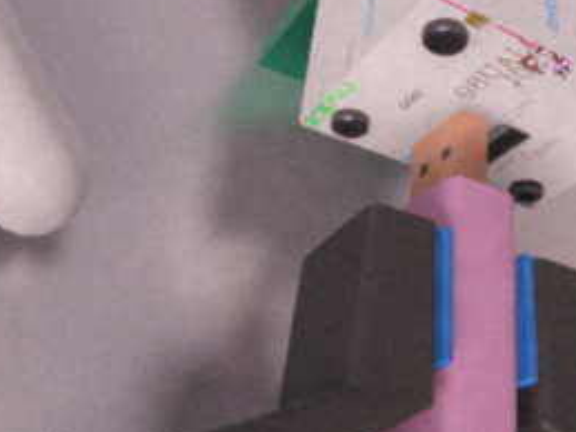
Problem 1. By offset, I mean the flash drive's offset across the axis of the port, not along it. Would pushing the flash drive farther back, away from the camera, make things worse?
No

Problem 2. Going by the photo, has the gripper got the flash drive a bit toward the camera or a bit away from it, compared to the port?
A bit toward the camera, 7 mm.

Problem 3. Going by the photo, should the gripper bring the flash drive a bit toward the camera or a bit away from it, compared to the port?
A bit away from the camera, 7 mm.

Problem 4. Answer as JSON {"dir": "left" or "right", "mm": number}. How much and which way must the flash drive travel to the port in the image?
{"dir": "right", "mm": 6}

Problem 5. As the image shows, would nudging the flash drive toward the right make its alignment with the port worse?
No
